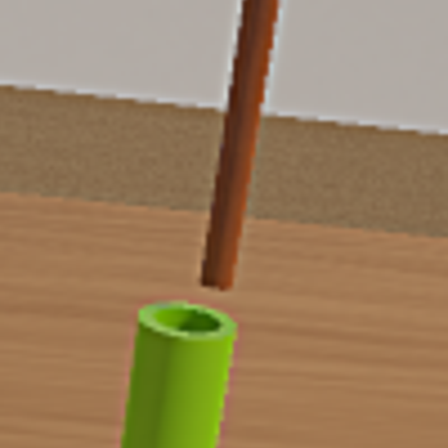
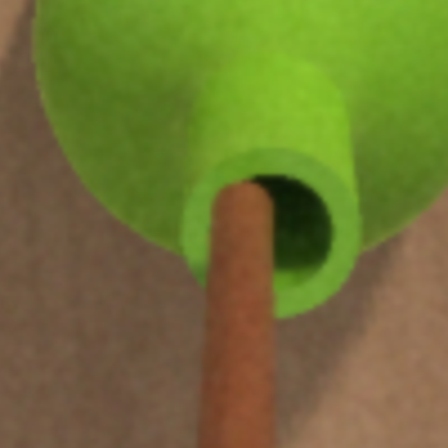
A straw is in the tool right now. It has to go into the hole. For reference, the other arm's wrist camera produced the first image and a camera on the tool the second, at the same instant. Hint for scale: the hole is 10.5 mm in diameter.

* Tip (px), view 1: (216, 284)
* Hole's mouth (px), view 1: (187, 320)
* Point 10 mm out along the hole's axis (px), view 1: (196, 257)
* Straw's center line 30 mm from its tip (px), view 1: (247, 85)
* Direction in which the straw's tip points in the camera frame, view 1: [-0.12, 0.90, 0.42]
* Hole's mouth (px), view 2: (271, 233)
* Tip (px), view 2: (242, 210)
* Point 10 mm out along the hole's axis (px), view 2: (272, 272)
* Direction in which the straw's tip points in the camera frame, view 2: [0.03, -0.24, 0.97]
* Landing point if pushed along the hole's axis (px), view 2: (242, 190)
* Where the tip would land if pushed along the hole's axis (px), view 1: (210, 317)

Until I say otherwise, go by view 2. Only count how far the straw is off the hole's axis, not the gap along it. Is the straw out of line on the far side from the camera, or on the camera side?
On the camera side, 3.8 mm.

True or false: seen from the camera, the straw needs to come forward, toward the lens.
False

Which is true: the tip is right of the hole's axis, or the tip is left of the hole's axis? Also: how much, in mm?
Left, 2.4 mm

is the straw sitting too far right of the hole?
no

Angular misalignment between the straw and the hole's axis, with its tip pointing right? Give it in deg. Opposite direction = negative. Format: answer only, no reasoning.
0

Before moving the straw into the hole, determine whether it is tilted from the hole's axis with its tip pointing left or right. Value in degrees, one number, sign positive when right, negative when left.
0

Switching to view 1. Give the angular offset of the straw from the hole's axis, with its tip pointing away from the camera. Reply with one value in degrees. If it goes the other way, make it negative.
0

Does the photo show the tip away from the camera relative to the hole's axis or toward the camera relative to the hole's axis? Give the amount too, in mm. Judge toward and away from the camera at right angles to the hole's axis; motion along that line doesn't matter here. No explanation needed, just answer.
Away, 2.8 mm

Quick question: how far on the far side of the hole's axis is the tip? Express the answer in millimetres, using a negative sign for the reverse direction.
2.8

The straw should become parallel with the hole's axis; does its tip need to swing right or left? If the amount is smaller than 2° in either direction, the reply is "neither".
neither
